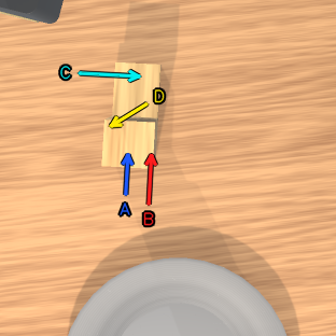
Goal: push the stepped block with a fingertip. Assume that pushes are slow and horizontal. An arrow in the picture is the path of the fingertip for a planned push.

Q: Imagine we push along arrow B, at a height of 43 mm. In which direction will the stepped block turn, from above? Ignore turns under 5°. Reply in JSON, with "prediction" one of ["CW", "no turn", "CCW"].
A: {"prediction": "CCW"}
